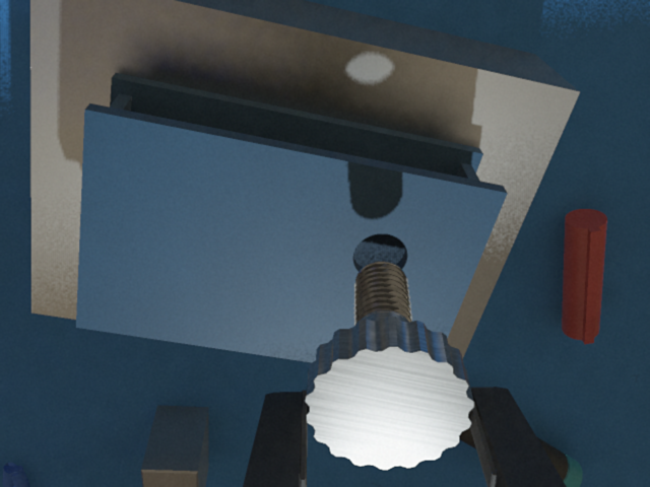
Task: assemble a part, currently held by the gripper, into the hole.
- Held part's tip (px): (381, 281)
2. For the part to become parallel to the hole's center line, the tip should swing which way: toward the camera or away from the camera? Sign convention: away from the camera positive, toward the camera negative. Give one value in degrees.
-1
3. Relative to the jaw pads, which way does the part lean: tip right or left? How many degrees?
3° right
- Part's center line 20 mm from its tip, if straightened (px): (392, 339)
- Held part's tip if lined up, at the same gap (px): (385, 281)
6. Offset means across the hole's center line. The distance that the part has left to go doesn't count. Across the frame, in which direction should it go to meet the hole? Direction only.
right
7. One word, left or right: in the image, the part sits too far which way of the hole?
left
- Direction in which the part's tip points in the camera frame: [0.04, -0.51, 0.86]
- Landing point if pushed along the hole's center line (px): (376, 257)
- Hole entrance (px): (380, 257)
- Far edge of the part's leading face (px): (385, 302)
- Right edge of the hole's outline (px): (407, 252)
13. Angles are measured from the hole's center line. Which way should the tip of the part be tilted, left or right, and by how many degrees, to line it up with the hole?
Left, 4 degrees
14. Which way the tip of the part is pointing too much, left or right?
It points too much to the right.
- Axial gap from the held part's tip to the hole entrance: 10.0 mm
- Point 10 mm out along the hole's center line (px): (385, 281)
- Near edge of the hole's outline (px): (375, 234)
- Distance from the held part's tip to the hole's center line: 1.0 mm
